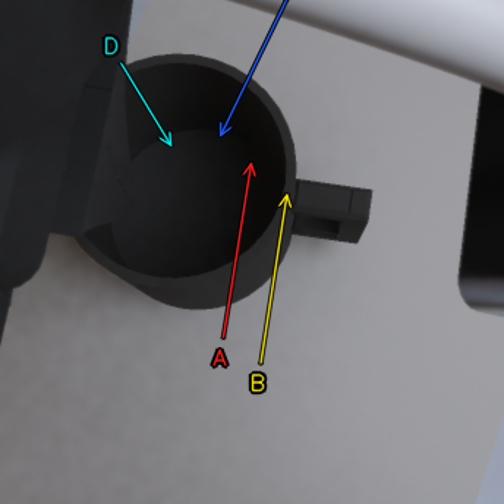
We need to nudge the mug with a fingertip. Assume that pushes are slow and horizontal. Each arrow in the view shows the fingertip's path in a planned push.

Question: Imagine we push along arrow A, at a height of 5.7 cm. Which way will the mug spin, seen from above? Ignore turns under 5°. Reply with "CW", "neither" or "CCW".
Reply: CCW

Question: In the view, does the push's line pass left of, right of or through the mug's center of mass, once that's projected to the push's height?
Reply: Right of it

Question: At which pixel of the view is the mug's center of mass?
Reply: (205, 200)

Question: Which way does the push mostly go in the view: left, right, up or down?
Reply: up

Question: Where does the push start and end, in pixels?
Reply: From (223, 337) to (251, 163)
